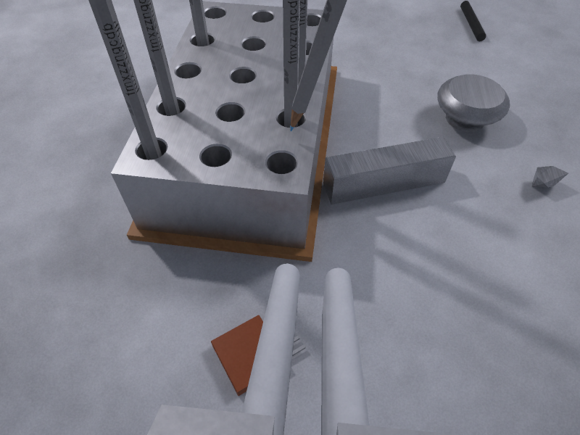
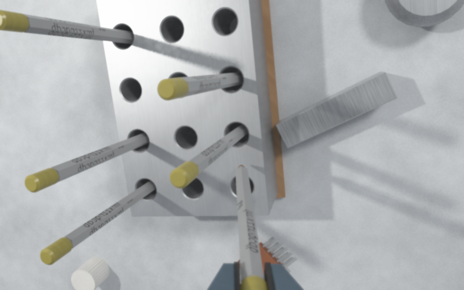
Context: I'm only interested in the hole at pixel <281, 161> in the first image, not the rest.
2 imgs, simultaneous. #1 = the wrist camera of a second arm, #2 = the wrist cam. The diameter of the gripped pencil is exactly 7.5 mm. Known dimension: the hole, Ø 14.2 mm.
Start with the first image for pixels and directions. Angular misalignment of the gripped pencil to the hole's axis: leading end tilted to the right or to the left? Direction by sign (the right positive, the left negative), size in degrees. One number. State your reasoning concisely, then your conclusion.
Leading end at (290, 130)
50 mm back along its center line: (321, 45)
If it were straight, that would be at (291, 34)
The difference has a component of 29.4 px to the right
At about 2.55 px/mm, that's 29.4 / 2.55 = 11.5 mm
Its rear end leans asin(11.5 / 50) = 13° that way, so its leading end points to the left
=> -13
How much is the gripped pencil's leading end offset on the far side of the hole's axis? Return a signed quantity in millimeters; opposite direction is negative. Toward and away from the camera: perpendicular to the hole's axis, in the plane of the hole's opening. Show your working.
The first image: leading end at (290, 130), hole at (281, 161)
The second image: leading end at (241, 164), hole at (242, 186)
Let g be the gap along the axis, d the offset away from the first image's camera, and s the offset to the right in the first image
s ≈ 4.6 mm
In the first image it looks 14.9 mm out along the axis: 0.7 g + 0.72 d - 0.01 s = 14.9
In the second image it looks -10.3 mm out along the axis: 0.37 g - 0.62 d - 0.69 s = -10.3
Solving: g = 5.9 mm, d = 15.0 mm
=> 15.0
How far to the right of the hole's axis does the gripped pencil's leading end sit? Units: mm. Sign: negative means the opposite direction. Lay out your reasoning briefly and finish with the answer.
Leading end at (290, 130), hole at (281, 161)
Gap along the axis ≈ 5.9 mm
Pushed straight in, it lands at (290, 139)
Its miss has a component of 9.5 px to the right
Scale that way ≈ 2.06 px/mm
Offset = 9.5 / 2.06 = 4.6 mm
=> 4.6
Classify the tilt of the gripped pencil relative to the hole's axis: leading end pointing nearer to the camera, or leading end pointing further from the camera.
Further
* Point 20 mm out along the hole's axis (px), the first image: (281, 129)
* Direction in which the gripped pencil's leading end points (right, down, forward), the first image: [-0.23, 0.51, 0.83]
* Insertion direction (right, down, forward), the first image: [0.00, 0.60, 0.80]
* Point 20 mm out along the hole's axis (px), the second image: (234, 197)
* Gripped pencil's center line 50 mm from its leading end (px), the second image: (244, 196)
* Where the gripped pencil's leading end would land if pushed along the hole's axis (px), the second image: (243, 161)
